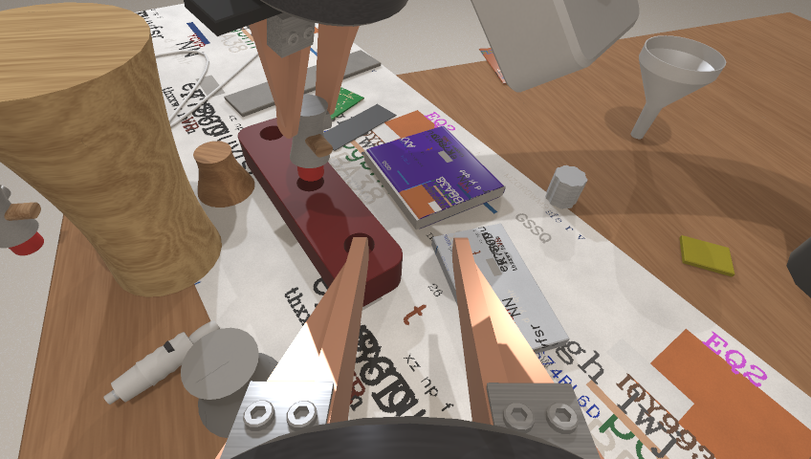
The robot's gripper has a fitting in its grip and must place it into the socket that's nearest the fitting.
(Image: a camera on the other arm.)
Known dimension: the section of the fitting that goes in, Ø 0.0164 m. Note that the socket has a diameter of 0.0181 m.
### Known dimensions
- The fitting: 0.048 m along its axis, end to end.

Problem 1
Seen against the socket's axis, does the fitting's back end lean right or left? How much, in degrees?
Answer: Right, 4.3°

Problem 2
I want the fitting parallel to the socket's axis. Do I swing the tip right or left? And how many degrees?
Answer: Right, 4.3°

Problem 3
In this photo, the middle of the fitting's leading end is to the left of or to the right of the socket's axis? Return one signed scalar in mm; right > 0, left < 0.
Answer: 1.4

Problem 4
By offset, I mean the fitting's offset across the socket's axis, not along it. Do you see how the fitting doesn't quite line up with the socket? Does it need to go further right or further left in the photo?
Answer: It needs to go further left.

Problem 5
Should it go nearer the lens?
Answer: No

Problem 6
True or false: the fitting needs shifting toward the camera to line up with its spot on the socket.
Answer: False

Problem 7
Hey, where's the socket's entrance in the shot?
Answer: (310, 182)

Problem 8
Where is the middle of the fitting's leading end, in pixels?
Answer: (311, 173)

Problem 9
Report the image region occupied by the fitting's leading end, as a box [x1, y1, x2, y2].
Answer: [298, 166, 323, 181]

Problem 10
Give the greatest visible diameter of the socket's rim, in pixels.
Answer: 28 px

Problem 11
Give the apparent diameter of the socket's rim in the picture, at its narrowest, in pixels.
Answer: 18 px

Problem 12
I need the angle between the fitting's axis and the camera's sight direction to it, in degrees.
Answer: 52.3°

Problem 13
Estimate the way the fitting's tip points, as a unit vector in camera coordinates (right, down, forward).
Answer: [-0.10, 0.70, 0.71]

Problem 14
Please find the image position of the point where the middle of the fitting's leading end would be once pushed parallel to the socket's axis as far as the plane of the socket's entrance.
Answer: (313, 185)

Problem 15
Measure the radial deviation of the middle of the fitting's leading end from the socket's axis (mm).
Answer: 4.3 mm
